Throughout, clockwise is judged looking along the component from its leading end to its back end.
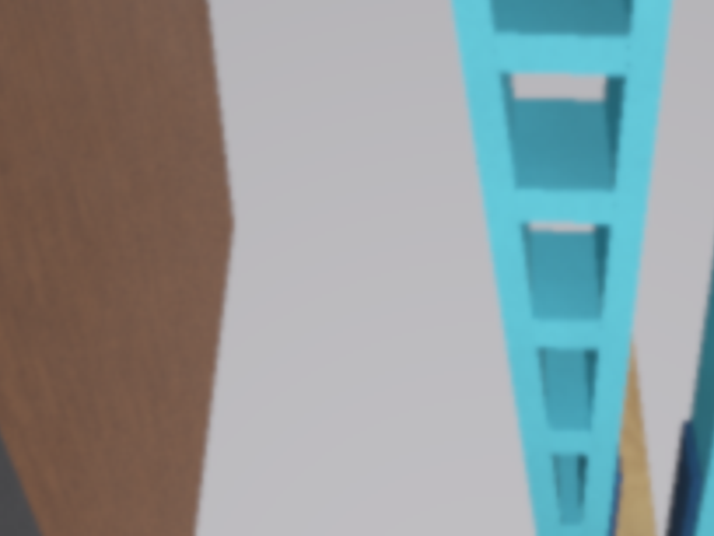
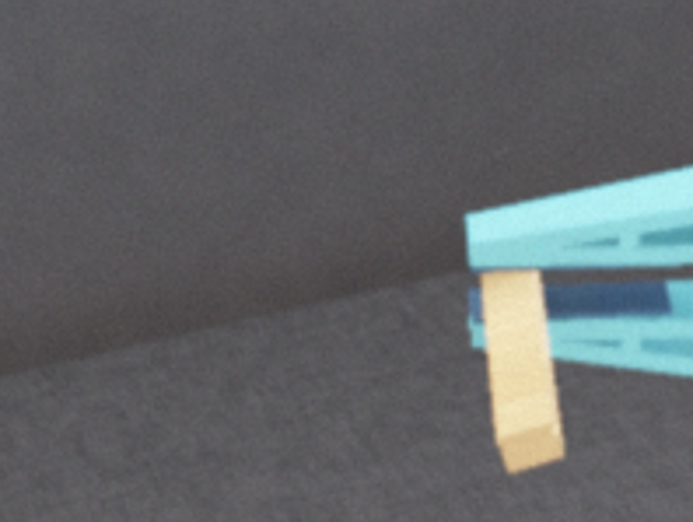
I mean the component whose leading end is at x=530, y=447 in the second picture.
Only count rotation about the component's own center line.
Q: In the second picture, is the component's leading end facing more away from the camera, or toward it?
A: Toward

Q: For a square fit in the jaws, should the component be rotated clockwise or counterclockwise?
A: Clockwise

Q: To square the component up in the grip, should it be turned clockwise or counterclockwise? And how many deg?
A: 15° clockwise
